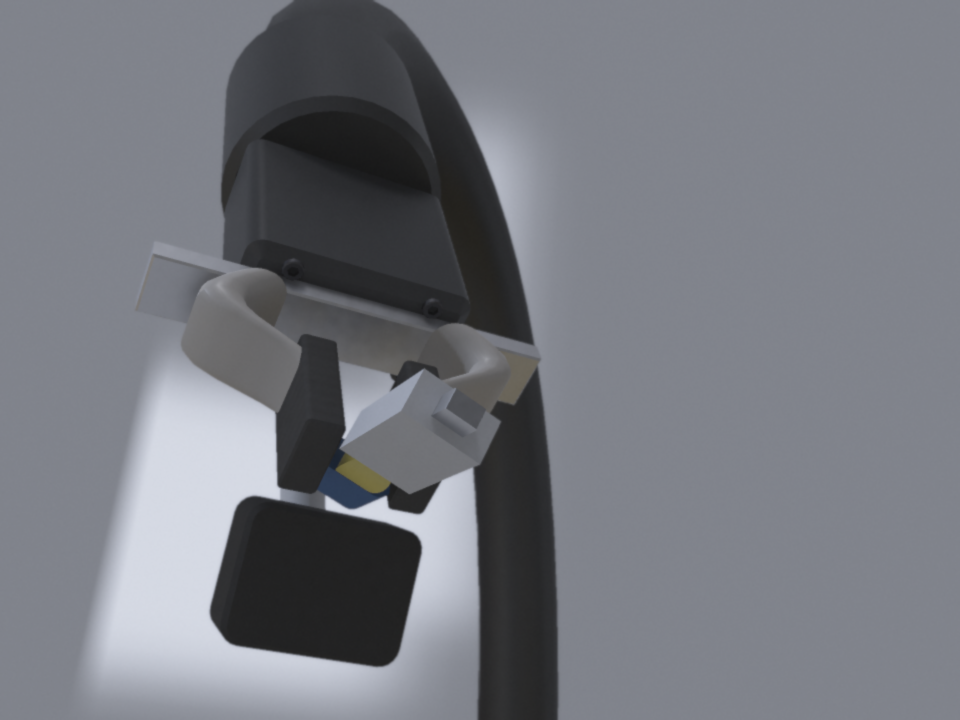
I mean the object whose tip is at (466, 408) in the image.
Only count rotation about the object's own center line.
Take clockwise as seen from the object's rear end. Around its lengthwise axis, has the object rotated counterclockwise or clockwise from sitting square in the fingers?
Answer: counterclockwise
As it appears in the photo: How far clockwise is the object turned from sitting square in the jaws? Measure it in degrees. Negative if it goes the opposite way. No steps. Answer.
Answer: 21
